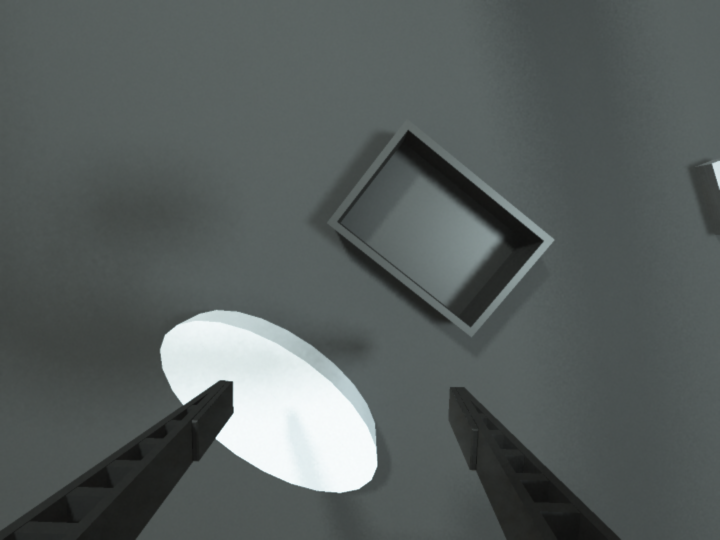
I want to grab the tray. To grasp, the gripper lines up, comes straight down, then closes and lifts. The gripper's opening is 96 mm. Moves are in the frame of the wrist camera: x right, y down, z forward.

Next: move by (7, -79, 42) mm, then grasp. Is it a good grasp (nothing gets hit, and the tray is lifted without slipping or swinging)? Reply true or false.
true
